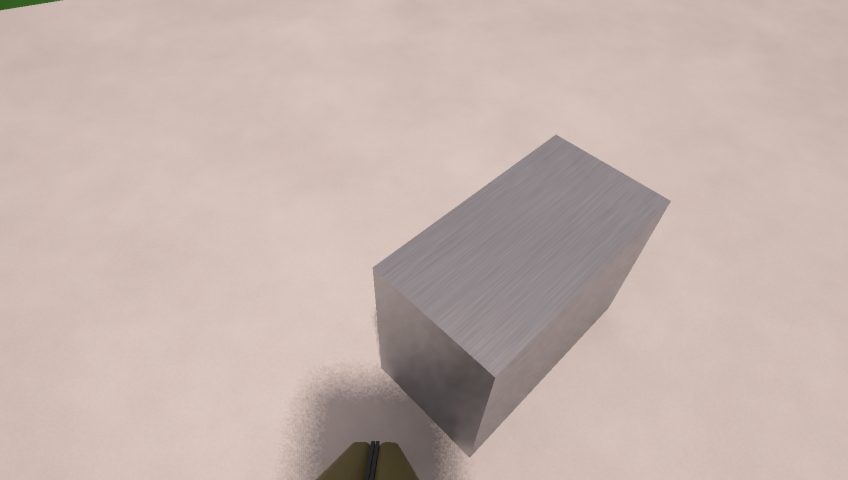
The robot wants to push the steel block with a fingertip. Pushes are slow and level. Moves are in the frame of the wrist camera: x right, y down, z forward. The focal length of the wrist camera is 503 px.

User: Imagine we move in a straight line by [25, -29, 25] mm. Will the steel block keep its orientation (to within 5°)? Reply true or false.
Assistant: false

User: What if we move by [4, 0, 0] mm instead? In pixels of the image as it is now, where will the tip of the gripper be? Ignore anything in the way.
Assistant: [388, 464]

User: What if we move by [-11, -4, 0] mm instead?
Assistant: [336, 449]
